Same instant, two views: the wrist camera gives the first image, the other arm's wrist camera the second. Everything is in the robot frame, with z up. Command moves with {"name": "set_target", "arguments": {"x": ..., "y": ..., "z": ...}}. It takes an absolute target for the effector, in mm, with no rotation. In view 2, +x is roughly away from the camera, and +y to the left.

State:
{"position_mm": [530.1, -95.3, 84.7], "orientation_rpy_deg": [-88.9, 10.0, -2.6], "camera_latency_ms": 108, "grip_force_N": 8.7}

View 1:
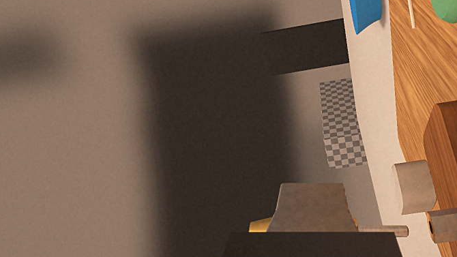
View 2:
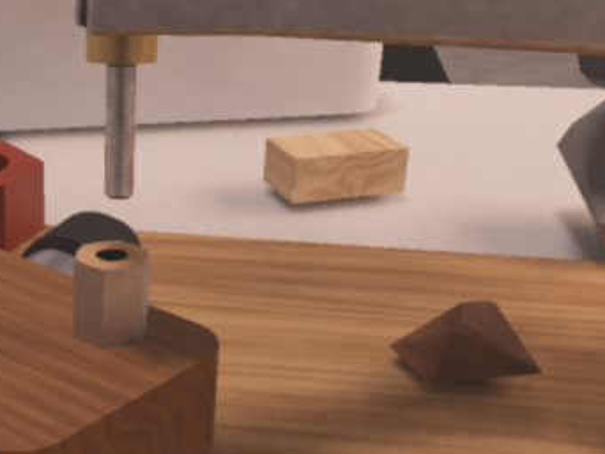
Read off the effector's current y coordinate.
-95.3 mm
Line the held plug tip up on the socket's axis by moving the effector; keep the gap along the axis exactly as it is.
{"name": "set_target", "arguments": {"x": 529.8, "y": -94.5, "z": 84.7}}
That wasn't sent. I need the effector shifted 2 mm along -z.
{"name": "set_target", "arguments": {"x": 530.1, "y": -95.3, "z": 82.7}}
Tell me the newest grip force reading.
8.7 N
